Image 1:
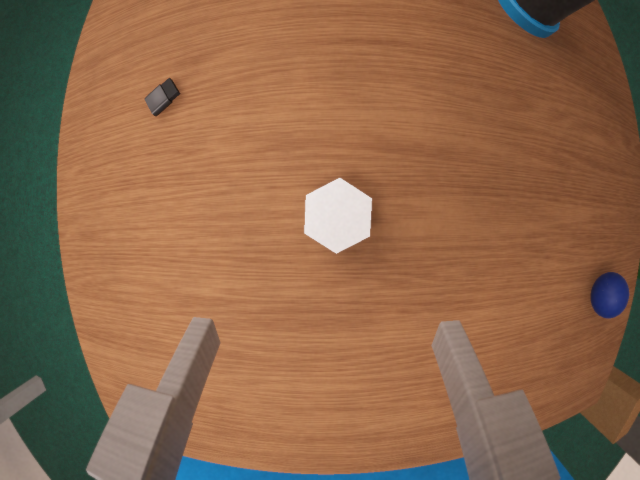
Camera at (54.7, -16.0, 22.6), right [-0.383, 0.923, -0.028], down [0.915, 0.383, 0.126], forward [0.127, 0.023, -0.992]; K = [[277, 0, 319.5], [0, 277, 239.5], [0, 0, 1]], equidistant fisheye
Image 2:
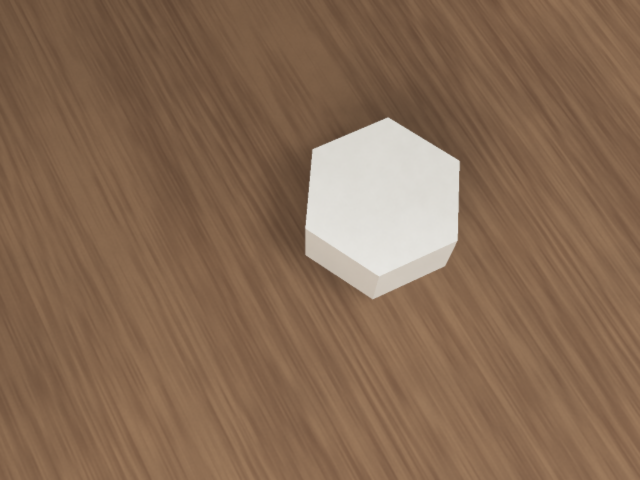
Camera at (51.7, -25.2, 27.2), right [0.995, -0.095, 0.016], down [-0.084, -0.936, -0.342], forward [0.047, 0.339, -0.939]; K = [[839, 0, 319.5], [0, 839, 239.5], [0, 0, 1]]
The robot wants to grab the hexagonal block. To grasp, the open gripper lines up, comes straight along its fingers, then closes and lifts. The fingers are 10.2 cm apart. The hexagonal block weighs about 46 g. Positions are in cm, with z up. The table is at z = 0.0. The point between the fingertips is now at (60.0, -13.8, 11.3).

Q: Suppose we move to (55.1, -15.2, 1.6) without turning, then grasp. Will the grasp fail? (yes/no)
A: no
